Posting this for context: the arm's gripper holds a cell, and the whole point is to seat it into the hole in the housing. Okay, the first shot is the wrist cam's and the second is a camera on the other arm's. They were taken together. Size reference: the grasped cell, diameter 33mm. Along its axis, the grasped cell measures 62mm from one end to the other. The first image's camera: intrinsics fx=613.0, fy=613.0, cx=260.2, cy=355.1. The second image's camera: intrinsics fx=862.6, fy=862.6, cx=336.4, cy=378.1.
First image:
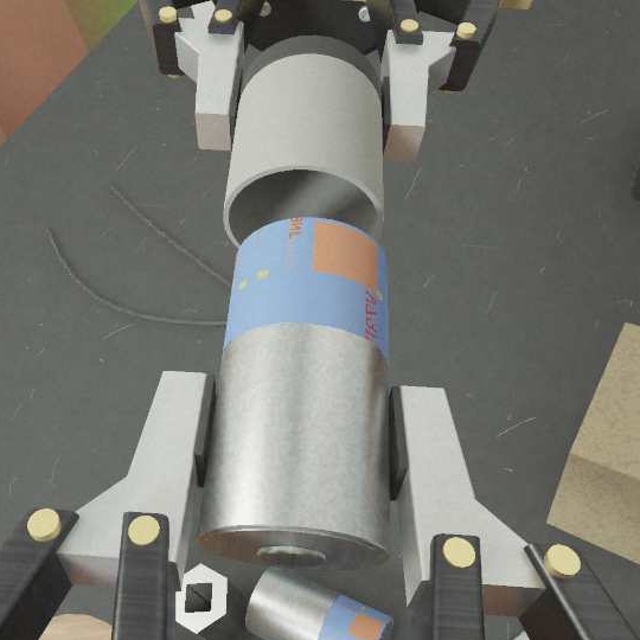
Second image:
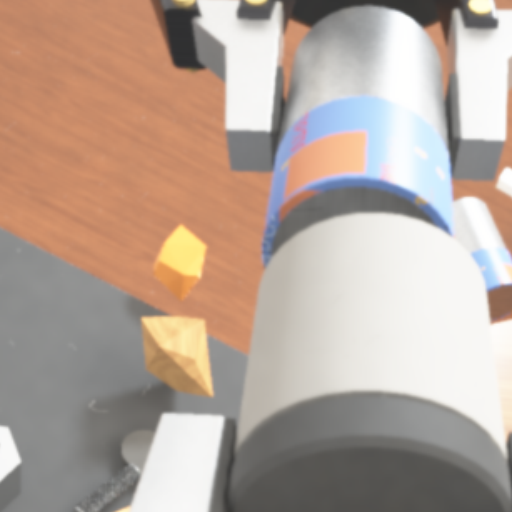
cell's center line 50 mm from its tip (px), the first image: (296, 489)
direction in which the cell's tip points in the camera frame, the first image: [0.09, -0.87, 0.49]
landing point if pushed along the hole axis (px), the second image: (356, 306)
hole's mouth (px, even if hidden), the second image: (371, 306)
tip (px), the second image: (357, 259)
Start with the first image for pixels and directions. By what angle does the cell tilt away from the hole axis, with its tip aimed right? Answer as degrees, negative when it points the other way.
0.6
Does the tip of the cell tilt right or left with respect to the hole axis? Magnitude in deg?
right, 0.6 degrees
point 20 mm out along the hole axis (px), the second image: (372, 231)
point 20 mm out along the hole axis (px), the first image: (297, 297)
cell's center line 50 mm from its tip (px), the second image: (365, 106)
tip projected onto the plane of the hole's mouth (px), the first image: (312, 225)
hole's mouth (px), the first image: (302, 224)
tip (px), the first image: (310, 267)
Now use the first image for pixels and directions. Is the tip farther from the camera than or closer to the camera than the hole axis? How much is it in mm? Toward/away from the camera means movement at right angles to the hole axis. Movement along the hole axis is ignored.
farther, 0.1 mm
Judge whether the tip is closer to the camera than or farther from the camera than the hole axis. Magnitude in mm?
farther, 0.1 mm
